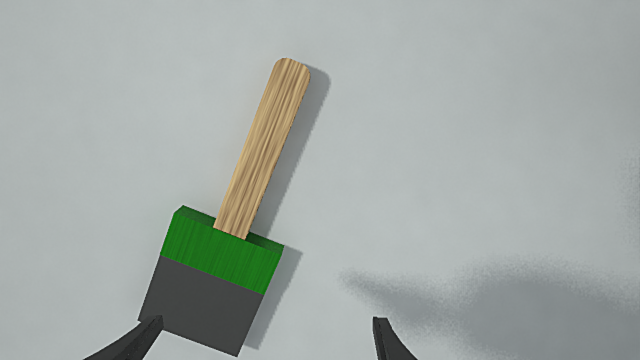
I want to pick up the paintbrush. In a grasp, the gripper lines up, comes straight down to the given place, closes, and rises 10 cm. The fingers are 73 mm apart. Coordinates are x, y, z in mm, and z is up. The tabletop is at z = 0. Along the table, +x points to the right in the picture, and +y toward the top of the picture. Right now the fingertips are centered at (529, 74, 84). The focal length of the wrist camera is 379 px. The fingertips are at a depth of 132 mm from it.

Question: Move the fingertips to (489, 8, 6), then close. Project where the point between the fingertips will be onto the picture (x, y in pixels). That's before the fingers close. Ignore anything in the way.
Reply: (224, 339)

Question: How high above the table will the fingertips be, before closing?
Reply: 6 mm

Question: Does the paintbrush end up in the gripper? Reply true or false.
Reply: false

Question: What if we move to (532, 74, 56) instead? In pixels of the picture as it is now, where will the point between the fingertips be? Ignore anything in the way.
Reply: (284, 281)

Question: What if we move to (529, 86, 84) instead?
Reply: (266, 290)

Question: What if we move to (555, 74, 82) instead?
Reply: (341, 318)

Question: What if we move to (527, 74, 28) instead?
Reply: (280, 252)

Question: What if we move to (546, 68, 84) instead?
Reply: (316, 337)

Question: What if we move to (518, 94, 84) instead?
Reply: (231, 267)

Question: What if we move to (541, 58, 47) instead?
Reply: (308, 301)
